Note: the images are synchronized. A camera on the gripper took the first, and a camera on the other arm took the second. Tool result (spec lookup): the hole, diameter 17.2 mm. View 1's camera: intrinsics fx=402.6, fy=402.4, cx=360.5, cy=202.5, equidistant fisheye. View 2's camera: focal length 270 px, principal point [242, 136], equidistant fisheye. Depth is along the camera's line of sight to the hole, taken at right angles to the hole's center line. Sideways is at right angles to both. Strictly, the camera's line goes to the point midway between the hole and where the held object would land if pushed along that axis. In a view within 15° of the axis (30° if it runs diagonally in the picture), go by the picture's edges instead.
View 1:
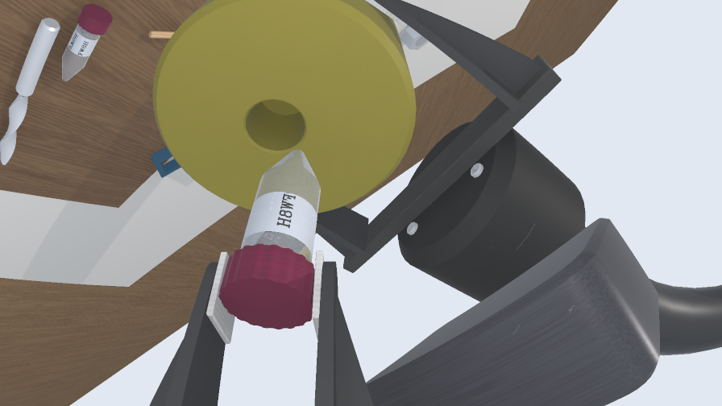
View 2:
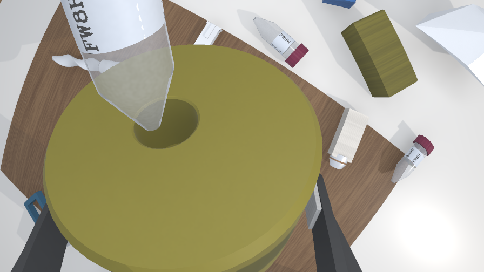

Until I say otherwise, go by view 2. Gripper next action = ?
Tilt the held part's tail end 2° toward the viewer, pivoting on its tip. Move the held part 3.1 mm to the right and 7.5 mm away from the viewer. Then guide it straight in.
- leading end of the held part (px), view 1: [297, 155]
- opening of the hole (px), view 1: [274, 127]
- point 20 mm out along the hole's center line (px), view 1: [262, 172]
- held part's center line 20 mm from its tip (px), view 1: [286, 206]
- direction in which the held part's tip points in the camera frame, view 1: [0.02, -0.70, 0.72]
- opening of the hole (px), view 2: [164, 120]
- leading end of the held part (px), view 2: [152, 124]
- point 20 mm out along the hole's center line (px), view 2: [146, 55]
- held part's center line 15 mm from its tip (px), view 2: [132, 67]
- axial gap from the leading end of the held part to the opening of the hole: 7.6 mm
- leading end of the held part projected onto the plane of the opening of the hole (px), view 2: [160, 145]
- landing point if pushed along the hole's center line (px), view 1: [300, 139]
